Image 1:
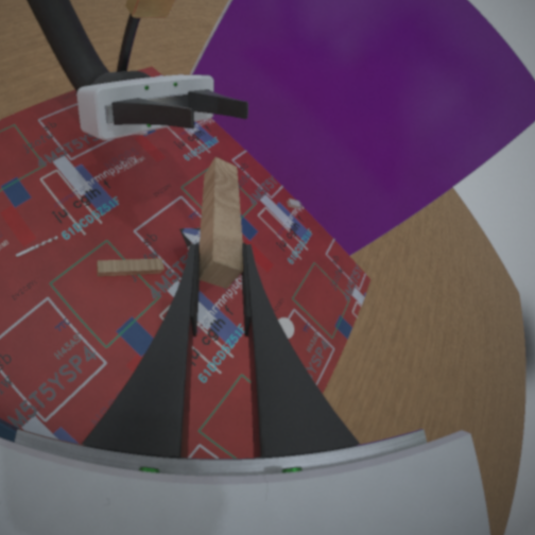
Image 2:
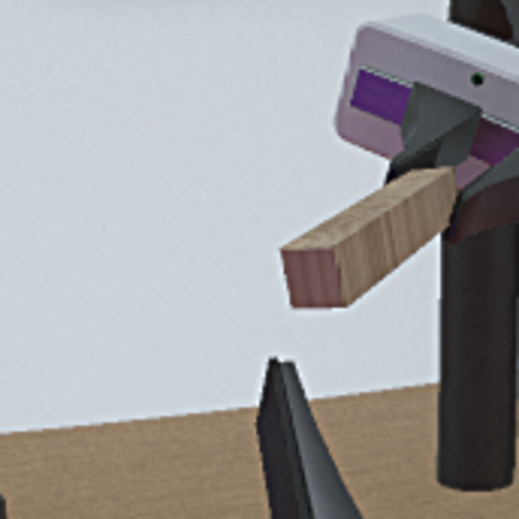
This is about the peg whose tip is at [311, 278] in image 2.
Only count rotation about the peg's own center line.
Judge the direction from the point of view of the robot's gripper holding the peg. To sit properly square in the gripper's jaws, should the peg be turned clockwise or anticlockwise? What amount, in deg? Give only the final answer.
28.4 degrees anticlockwise
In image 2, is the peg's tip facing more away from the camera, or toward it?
toward
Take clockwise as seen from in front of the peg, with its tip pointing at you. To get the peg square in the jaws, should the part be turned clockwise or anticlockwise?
clockwise
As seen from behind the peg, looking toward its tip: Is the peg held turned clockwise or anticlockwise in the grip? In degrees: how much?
28.4 degrees clockwise
